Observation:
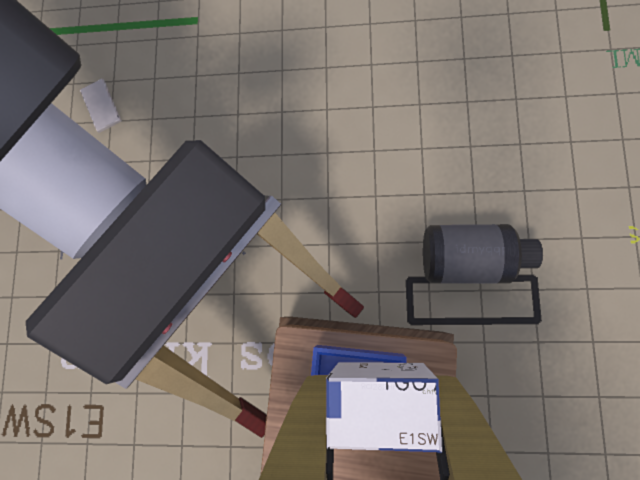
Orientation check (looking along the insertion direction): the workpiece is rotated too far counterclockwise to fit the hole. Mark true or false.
True
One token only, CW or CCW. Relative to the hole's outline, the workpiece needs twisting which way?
CW
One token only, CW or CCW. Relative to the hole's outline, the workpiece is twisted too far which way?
CCW
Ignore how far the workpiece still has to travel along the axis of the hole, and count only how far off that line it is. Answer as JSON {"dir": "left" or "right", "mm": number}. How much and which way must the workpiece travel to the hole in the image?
{"dir": "left", "mm": 8.4}
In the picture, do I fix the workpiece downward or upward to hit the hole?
Fix it downward in the picture.
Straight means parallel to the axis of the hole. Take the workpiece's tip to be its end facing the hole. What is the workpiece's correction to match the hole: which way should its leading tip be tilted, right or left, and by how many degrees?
Left, 2 degrees
